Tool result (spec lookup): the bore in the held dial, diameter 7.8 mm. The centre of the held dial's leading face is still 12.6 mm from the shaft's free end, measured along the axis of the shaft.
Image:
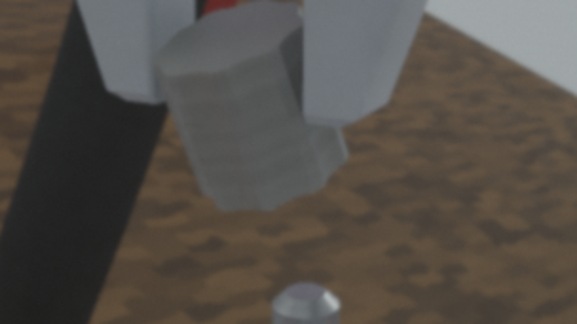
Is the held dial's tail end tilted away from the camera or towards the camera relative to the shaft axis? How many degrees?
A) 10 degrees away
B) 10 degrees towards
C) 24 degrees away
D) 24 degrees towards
B
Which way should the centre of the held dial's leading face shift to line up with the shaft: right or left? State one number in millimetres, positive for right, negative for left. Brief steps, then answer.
Leading end at (275, 170), shaft at (305, 291)
Gap along the axis ≈ 12.6 mm
Pushed straight on, it lands at (276, 274)
Its miss has a component of 28.7 px left
Scale that way ≈ 8.88 px/mm
Offset = 28.7 / 8.88 = 3.2 mm
=> +3.2
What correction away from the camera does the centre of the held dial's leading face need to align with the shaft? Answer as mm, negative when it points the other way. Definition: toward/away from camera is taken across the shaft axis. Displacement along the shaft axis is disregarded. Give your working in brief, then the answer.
Leading end at (275, 170), shaft at (305, 291)
Gap along the axis ≈ 12.6 mm
Pushed straight on, it lands at (276, 274)
Its miss has a component of 17.7 px away from the camera
Scale that way ≈ 3.71 px/mm
Offset = 17.7 / 3.71 = 4.8 mm
=> -4.8
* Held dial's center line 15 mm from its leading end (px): (233, 52)
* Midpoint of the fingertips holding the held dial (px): (245, 105)
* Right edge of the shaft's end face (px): (325, 291)
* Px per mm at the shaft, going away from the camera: 3.8
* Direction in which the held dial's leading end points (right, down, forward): [0.29, 0.85, 0.45]
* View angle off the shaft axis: 65 degrees
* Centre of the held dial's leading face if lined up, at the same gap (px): (305, 184)
